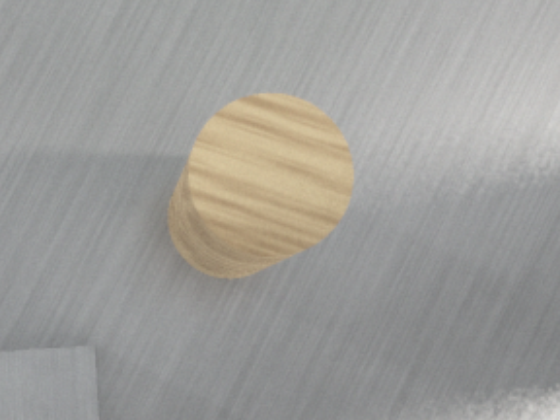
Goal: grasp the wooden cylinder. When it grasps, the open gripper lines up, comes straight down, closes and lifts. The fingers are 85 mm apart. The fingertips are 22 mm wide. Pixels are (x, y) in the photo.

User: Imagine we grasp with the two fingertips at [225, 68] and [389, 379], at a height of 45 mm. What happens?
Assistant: It's held firmly, and lifts cleanly.
